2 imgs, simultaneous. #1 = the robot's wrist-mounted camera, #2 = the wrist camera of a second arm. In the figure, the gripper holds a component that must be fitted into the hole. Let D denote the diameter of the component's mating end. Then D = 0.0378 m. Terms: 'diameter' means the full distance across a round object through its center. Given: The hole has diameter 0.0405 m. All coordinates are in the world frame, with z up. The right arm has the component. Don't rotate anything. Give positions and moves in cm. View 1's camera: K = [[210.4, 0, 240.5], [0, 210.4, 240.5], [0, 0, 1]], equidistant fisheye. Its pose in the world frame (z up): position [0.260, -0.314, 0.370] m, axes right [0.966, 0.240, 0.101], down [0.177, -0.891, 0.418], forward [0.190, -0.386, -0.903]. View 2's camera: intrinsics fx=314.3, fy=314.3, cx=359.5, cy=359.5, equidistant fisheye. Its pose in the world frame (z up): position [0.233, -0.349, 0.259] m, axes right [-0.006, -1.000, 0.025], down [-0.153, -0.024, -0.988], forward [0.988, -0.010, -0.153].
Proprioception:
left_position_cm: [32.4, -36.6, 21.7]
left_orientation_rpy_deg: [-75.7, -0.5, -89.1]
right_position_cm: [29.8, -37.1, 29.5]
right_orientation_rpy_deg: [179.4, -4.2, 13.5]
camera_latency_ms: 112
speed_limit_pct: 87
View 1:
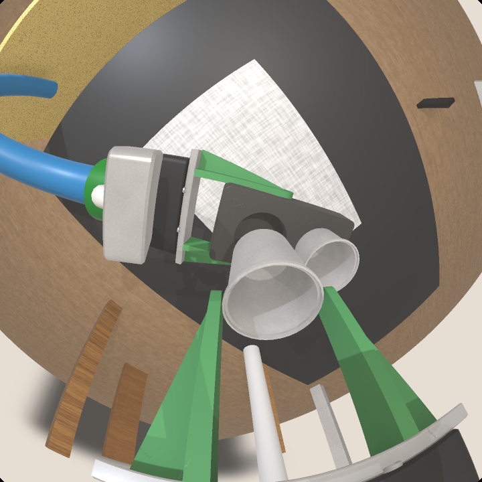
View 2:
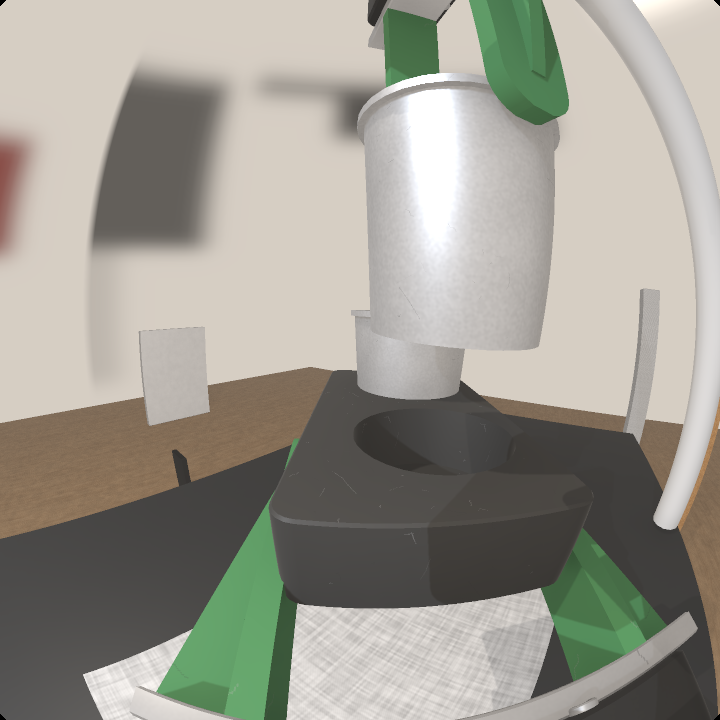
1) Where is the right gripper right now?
[29.8, -37.1, 29.5]
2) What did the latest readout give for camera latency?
112 ms
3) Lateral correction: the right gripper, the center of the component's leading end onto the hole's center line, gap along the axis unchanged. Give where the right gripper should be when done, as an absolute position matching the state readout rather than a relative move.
[30.1, -36.9, 29.5]
